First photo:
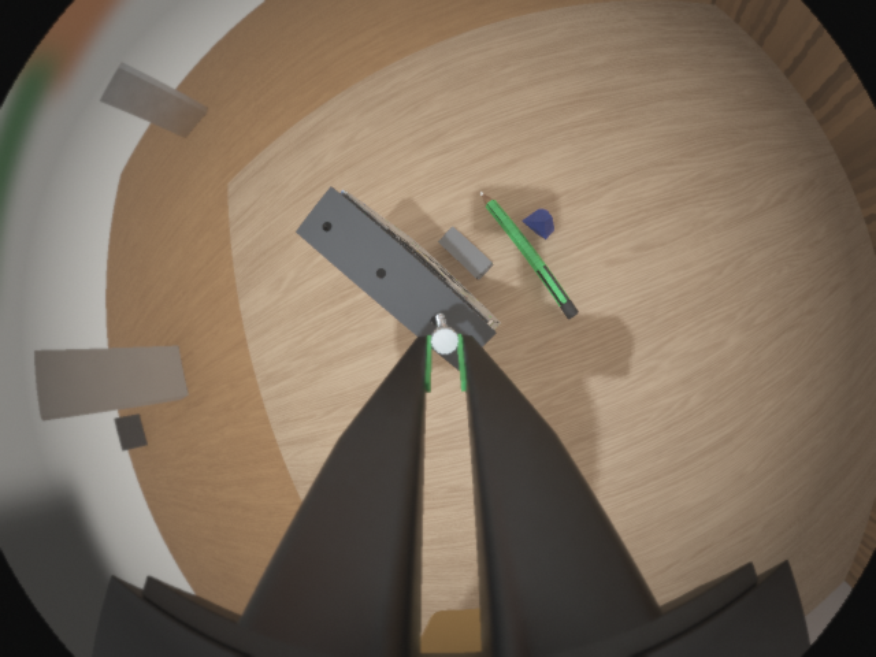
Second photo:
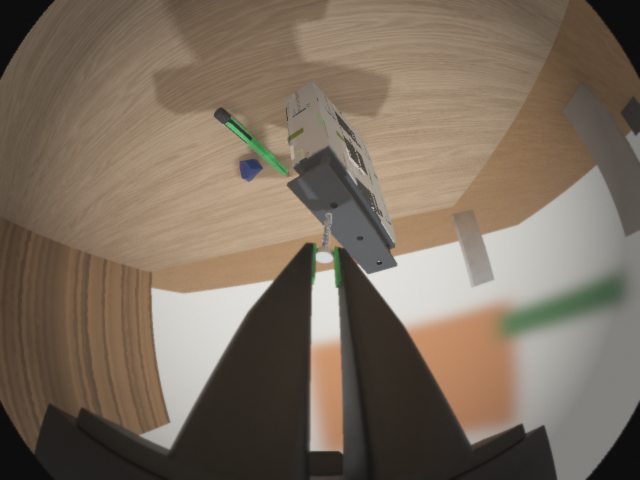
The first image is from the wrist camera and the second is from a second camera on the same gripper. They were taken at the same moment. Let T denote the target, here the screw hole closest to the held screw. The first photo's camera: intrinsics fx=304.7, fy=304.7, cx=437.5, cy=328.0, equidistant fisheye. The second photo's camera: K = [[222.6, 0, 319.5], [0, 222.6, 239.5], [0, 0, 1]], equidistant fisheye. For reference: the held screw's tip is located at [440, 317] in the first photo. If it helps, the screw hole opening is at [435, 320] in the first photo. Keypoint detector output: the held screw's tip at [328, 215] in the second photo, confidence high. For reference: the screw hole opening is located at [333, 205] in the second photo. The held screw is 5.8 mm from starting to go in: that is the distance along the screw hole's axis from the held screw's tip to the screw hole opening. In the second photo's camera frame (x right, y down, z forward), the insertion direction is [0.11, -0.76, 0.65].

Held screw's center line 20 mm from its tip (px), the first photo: [443, 331]
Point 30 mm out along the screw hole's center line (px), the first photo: [438, 343]
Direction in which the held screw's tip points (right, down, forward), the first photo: [-0.05, -0.31, 0.95]
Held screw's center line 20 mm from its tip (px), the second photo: [325, 240]
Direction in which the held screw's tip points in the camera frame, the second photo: [0.11, -0.76, 0.65]
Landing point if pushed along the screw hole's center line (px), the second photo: [329, 208]
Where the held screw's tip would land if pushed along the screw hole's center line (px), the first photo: [439, 314]
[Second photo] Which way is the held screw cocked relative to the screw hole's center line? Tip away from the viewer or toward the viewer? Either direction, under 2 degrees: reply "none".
none
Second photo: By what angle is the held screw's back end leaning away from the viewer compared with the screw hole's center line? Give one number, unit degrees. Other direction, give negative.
0
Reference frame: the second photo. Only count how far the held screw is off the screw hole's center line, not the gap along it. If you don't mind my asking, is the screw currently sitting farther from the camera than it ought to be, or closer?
farther
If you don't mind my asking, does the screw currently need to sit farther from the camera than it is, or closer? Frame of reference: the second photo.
closer
